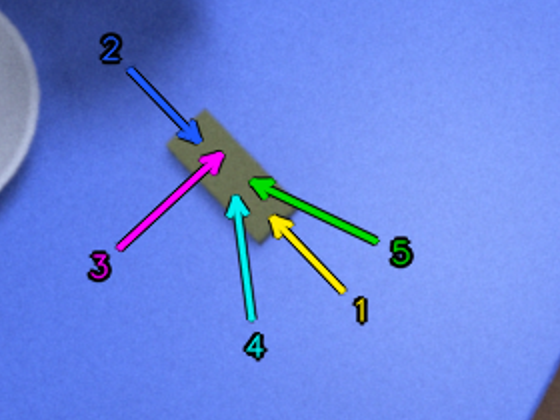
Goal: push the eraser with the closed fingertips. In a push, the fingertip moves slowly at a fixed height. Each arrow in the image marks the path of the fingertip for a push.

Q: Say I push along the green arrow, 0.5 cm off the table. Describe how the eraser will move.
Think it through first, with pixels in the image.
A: The push goes from (375, 240) to (253, 182).
In the image, it goes mostly left.
The center of mass is at (232, 177).
The push's line passes through the center of mass.
Pushing left, through the center of mass, slides it with almost no turn.
Answer: It slides along with almost no turn.
